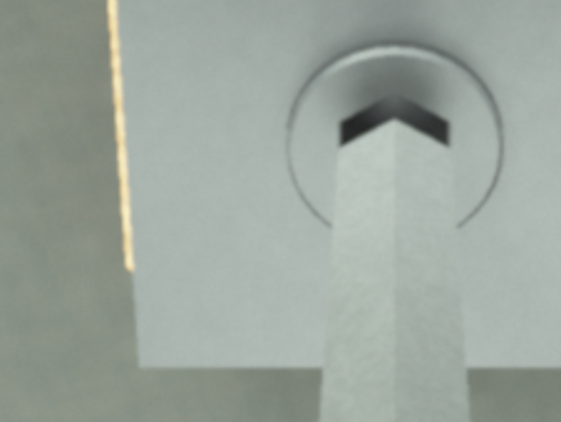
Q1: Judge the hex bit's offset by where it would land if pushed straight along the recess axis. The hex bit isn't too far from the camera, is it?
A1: No, it isn't.

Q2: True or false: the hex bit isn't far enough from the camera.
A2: True

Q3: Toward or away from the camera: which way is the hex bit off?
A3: Toward the camera
